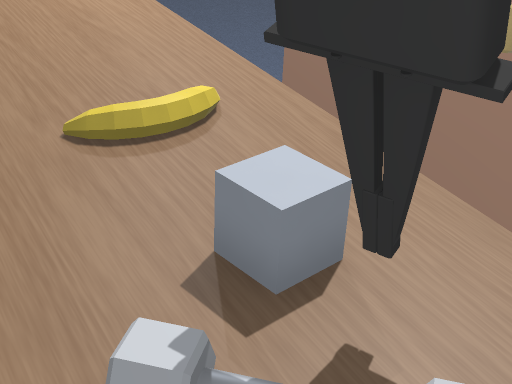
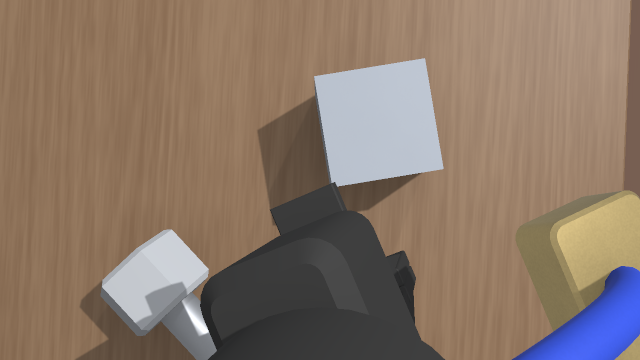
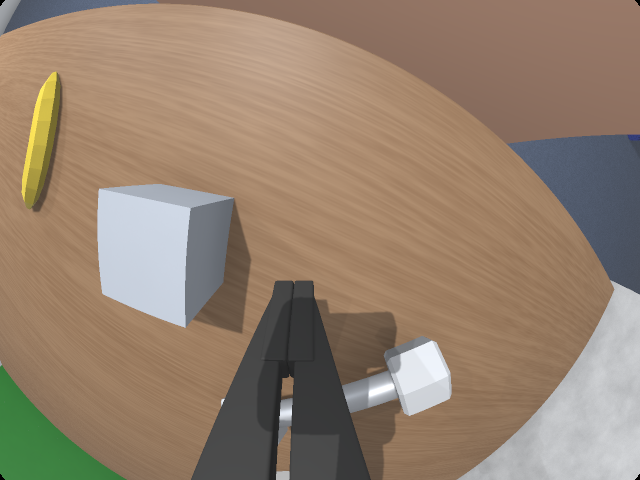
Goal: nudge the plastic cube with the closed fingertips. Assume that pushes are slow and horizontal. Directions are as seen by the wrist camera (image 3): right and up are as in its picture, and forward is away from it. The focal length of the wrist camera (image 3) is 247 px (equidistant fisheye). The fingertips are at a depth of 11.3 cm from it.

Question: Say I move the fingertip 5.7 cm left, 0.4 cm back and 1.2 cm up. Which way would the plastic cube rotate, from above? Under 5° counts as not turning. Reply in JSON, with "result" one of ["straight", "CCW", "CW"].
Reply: {"result": "straight"}
